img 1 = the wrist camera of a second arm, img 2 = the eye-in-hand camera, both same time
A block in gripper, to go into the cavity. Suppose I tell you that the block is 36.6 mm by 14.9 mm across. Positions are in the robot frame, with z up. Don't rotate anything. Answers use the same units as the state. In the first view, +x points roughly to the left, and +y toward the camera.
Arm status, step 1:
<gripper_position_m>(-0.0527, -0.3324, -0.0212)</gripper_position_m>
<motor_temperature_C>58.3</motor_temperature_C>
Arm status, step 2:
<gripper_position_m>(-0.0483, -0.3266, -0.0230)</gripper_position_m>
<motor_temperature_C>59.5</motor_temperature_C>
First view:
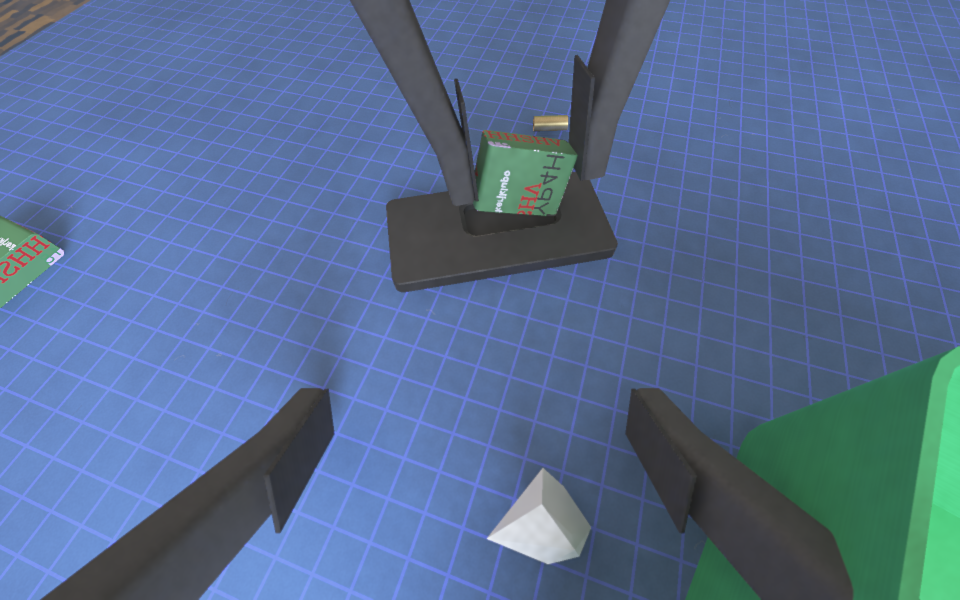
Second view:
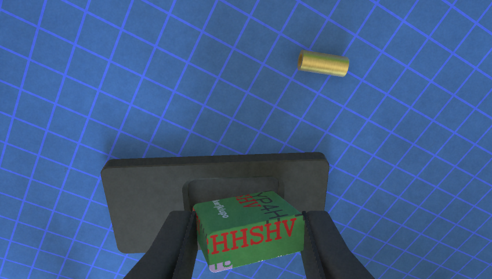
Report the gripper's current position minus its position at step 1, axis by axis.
(0.0044, 0.0058, -0.0018)
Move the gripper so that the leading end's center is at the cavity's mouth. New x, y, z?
(-0.0471, -0.3290, -0.0296)
